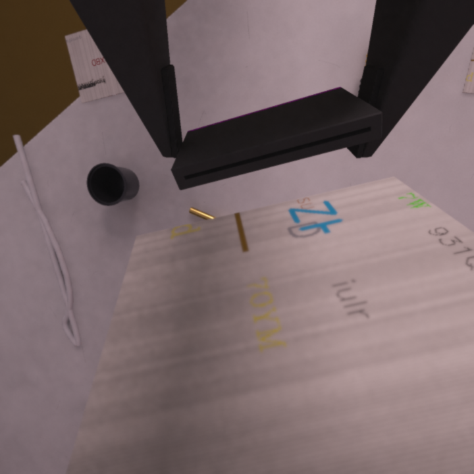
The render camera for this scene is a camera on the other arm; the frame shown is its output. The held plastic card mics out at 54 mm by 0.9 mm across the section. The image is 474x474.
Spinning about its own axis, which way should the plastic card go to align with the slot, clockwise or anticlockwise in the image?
It should go anticlockwise.

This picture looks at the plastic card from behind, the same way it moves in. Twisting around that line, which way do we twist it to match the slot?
Counterclockwise.

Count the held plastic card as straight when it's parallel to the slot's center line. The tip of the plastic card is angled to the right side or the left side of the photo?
It is angled to the left side.

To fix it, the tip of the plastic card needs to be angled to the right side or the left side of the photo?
It needs to be angled to the right side.

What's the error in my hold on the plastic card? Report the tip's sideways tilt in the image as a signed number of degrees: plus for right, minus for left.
-6.7°

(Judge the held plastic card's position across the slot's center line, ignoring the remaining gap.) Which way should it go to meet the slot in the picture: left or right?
Right
